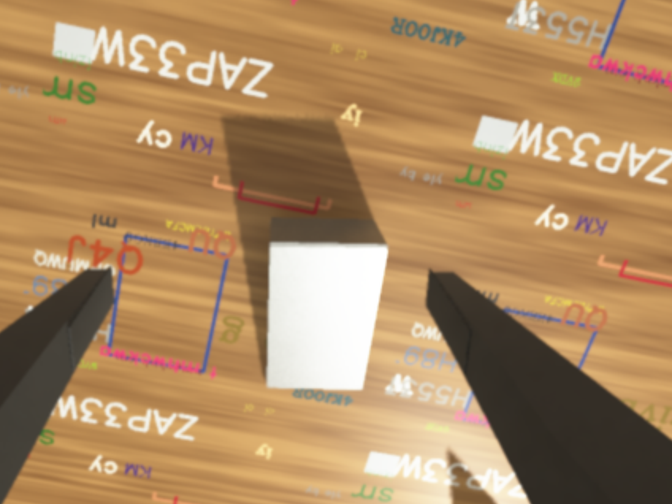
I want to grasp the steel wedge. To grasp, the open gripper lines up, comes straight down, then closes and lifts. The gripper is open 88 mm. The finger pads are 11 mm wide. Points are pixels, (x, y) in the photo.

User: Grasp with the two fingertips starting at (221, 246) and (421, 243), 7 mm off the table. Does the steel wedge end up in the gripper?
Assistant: Yes.
